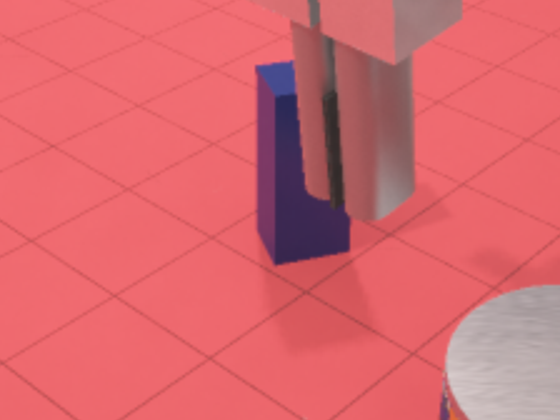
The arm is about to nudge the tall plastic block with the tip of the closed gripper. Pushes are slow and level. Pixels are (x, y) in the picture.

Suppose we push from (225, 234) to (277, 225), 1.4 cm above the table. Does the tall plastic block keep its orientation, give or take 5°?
No.
